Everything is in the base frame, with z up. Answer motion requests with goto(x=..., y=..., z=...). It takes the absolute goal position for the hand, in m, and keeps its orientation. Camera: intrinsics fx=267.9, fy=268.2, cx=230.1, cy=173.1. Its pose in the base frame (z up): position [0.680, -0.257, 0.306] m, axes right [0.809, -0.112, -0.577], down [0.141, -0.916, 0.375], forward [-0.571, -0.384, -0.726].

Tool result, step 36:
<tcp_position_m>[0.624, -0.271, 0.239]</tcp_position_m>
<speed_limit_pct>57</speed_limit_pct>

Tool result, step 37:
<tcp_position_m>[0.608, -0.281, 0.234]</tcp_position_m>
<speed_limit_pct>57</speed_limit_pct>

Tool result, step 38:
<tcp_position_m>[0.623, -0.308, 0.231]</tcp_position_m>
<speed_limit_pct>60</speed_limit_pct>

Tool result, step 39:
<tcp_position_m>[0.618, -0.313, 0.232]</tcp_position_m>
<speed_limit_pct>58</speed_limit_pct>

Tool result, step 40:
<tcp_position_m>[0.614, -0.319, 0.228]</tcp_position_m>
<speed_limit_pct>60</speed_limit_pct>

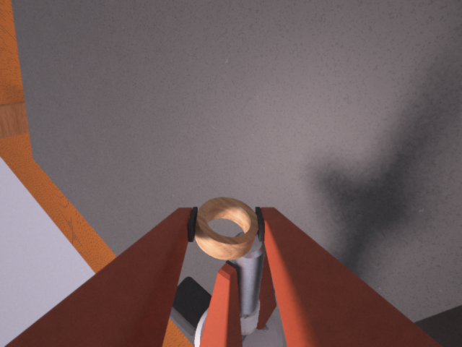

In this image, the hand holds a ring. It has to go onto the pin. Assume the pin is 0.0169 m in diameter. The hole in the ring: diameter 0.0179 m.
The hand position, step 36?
[0.624, -0.271, 0.239]

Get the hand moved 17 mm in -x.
goto(x=0.597, y=-0.319, z=0.228)

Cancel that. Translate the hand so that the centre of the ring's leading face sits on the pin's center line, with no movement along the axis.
goto(x=0.617, y=-0.317, z=0.211)
